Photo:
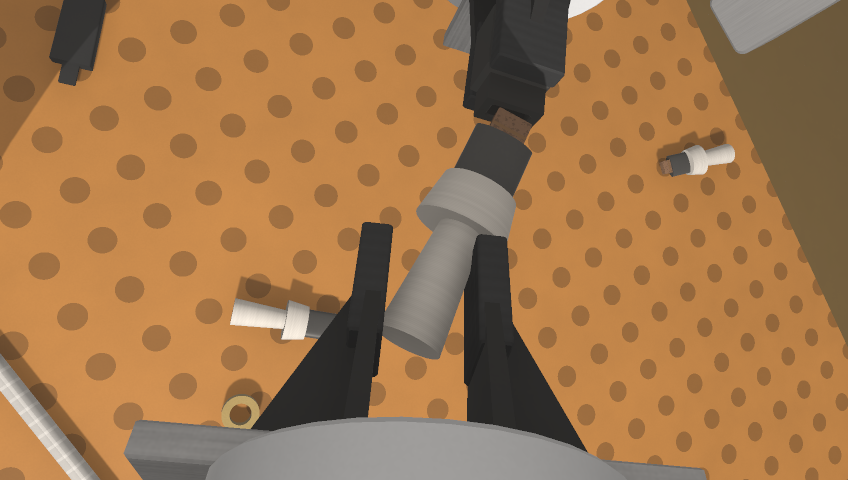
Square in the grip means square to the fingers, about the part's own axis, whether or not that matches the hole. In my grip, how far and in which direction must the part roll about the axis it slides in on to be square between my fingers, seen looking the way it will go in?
9° counterclockwise
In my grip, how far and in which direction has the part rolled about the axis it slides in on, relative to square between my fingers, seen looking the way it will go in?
9° clockwise
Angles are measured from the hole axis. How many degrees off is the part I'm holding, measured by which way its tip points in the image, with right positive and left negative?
16°
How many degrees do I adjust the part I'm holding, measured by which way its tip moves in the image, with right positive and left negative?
-16°
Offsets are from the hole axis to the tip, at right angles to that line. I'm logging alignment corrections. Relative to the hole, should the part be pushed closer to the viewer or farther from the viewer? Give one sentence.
It should be pushed farther from the viewer.
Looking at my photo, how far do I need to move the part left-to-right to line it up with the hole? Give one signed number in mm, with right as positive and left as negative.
-1.5 mm
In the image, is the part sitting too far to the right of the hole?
Yes
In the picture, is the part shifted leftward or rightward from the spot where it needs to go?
It's shifted rightward.
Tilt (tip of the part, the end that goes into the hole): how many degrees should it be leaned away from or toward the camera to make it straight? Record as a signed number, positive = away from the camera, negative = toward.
-6°
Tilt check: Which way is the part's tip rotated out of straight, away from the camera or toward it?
The tip is rotated 6° away from the camera.
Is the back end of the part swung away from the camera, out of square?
No
